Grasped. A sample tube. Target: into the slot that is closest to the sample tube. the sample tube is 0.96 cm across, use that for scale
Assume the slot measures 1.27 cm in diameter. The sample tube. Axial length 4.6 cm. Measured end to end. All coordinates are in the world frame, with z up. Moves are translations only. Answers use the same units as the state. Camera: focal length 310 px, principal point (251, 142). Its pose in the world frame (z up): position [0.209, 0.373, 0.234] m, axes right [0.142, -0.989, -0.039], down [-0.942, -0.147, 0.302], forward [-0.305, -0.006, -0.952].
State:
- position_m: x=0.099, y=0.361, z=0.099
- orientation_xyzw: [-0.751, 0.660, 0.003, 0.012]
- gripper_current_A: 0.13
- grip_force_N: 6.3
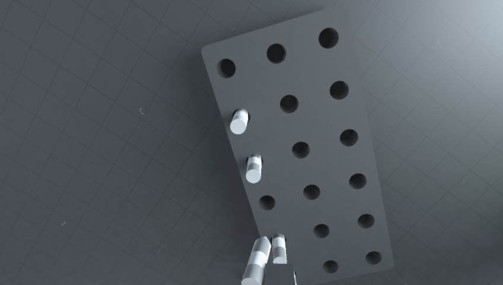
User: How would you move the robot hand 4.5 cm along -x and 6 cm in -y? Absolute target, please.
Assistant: x=0.054, y=0.301, z=0.099
